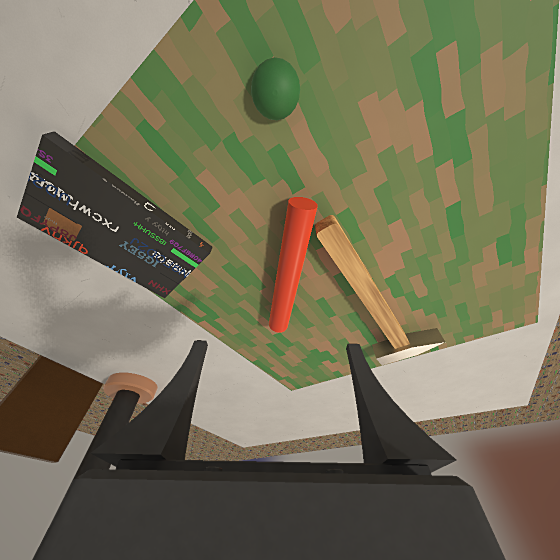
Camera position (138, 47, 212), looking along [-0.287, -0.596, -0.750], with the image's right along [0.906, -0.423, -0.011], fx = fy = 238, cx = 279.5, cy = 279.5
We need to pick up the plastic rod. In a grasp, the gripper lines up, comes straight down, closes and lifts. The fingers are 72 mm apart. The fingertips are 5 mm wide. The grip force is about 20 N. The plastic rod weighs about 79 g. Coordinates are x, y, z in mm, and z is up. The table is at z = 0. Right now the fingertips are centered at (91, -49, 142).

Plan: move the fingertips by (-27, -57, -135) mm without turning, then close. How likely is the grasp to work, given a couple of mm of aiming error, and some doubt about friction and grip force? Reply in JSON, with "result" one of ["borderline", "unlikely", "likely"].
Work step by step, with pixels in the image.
Open fingertips: (246, 270) and (311, 272)
Their height above the table: 6 mm
Way in: clear.
The fingers overlap it by 19 mm from their tips.
Width at the pads: 25 mm
Once gripped, the pads press on it about 5° from head-on.
Weight: about 79 g
Center of mass: (288, 276), 2 mm horizontally from the middle of where it's gripped
The pads can hold that.
Answer: {"result": "likely"}

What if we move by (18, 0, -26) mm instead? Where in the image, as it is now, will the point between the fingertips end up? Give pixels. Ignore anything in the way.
(306, 297)

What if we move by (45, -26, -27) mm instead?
(361, 310)

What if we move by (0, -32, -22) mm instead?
(298, 340)

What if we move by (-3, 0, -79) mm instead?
(275, 256)

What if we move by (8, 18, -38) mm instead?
(277, 266)

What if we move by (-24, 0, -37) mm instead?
(245, 304)

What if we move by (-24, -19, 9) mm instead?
(252, 386)
